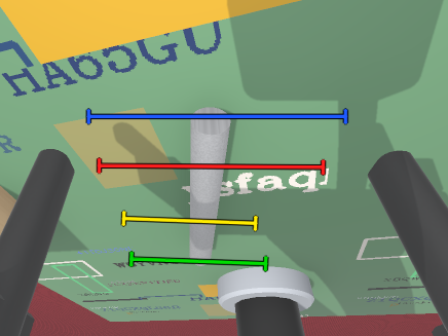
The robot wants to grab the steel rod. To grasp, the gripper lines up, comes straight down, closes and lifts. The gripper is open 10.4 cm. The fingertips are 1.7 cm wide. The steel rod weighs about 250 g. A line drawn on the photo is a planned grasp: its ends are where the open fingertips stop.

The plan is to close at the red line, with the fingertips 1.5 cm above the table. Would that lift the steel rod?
No
